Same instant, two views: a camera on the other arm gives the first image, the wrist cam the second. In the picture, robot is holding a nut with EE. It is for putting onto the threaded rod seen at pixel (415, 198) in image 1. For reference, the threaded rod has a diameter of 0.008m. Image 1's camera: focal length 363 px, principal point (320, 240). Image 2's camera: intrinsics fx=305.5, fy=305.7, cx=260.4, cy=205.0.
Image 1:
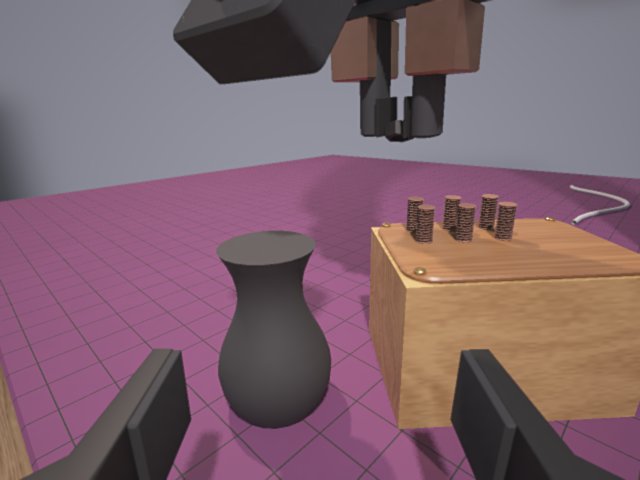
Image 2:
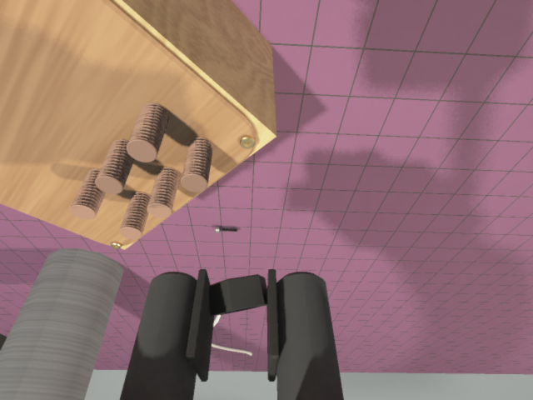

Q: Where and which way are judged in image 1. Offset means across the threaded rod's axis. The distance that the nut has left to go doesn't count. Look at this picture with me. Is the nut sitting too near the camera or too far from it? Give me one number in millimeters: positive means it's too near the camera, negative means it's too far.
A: -10.7 mm
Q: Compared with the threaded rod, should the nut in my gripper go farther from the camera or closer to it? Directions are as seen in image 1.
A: It should go closer to the camera.
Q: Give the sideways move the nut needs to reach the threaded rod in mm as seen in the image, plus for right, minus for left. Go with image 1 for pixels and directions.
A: +9.5 mm
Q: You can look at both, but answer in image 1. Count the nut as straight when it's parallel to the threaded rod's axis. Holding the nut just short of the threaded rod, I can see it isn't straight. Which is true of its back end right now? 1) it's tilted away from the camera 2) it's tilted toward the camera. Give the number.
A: 1
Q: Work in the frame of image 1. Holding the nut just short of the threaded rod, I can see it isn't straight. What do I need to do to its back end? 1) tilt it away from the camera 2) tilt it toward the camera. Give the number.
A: 2
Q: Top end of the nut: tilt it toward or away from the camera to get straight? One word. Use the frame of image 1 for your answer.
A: toward
